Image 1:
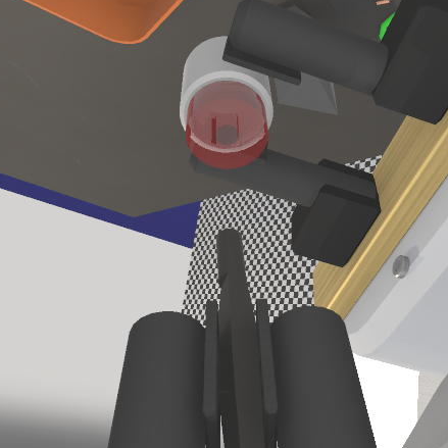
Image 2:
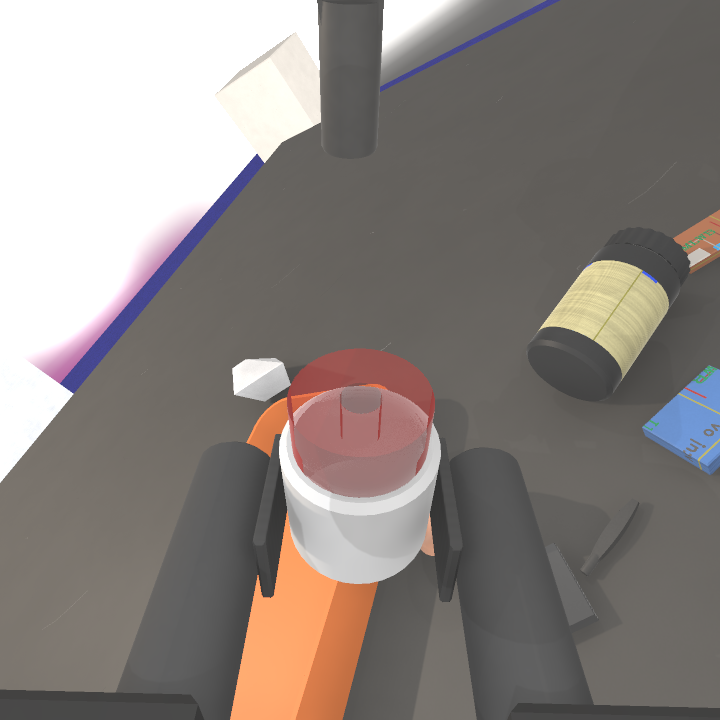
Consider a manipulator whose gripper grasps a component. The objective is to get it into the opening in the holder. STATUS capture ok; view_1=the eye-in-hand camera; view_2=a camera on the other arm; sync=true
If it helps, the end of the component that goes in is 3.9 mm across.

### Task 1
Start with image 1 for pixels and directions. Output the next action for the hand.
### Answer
Tilt the component's rear end 2° left, pivoting on its tip. Move the component 1 mm toward the camera. Then push it straight in.

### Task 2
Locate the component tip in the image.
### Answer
[229, 237]

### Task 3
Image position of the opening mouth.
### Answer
[227, 135]

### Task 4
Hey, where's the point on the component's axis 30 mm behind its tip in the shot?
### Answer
[243, 431]

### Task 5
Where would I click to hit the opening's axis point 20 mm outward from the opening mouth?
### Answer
[228, 206]

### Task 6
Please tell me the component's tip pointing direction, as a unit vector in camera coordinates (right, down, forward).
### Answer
[-0.07, -0.66, 0.75]

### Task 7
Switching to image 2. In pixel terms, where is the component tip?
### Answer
[349, 147]

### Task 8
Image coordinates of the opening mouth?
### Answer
[361, 397]

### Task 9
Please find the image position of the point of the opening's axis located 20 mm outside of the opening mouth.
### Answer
[365, 220]

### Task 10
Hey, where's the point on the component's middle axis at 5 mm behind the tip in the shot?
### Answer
[350, 69]

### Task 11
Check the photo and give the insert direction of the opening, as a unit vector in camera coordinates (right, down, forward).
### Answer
[-0.01, 0.74, 0.67]

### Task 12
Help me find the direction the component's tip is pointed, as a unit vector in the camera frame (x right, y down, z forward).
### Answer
[-0.02, 0.72, 0.70]

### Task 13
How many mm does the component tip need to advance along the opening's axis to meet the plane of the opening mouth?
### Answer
26 mm

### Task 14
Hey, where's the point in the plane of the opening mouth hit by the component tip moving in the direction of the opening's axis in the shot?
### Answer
[349, 399]

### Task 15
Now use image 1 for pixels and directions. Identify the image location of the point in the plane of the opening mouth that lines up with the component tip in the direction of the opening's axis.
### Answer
[226, 141]
